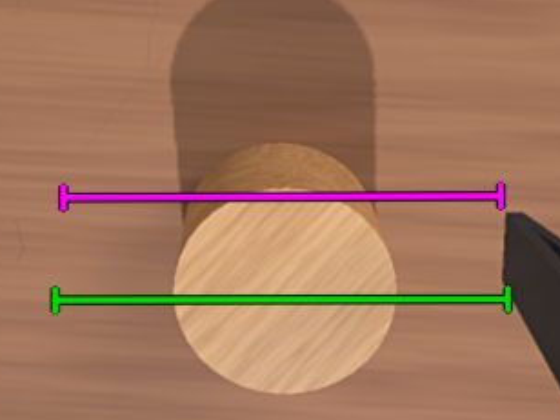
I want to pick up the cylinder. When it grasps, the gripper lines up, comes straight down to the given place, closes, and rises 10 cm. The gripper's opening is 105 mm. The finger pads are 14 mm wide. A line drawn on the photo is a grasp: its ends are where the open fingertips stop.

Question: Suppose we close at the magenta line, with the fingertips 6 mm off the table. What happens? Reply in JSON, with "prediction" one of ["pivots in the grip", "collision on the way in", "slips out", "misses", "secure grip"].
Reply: {"prediction": "secure grip"}
